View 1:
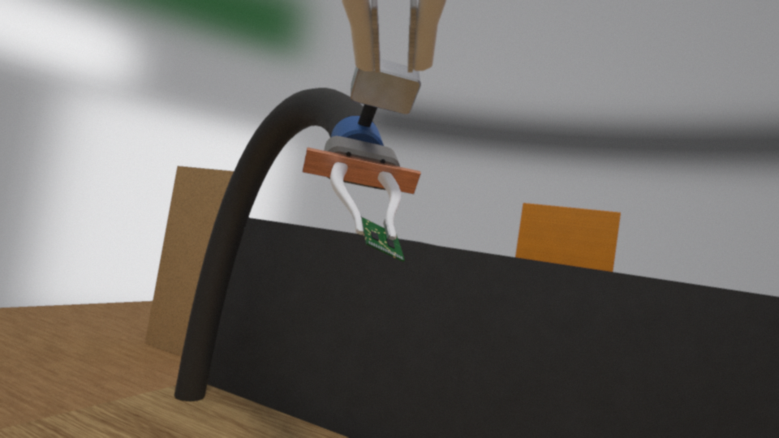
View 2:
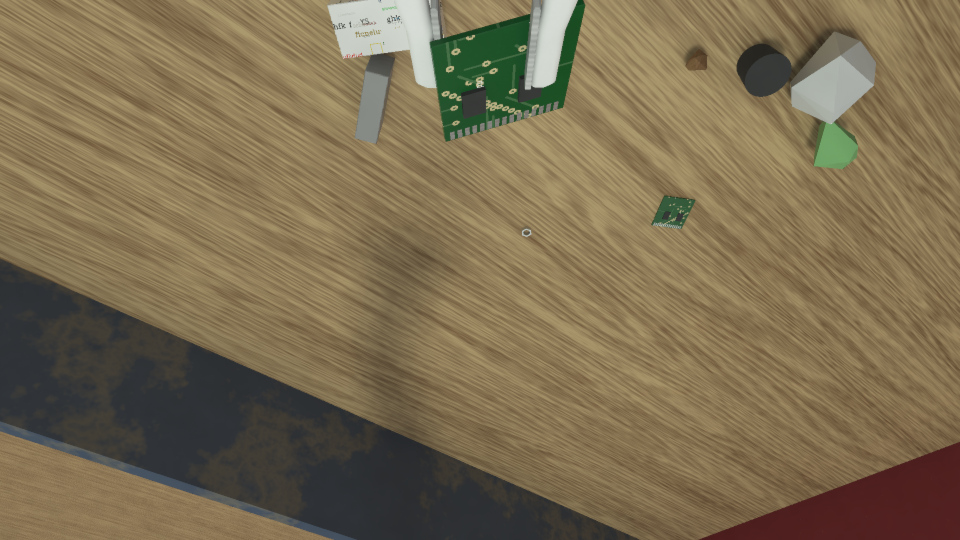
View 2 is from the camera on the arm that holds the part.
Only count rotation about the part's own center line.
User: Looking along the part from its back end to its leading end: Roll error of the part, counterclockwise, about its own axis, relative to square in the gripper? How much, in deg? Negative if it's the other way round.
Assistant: 18
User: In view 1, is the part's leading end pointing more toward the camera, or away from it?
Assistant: toward
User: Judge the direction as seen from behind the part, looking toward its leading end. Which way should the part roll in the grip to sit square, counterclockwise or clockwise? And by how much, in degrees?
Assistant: clockwise, 18°
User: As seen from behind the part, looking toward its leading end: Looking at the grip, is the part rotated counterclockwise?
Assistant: yes
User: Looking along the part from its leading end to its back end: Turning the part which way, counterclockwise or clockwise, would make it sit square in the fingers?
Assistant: counterclockwise
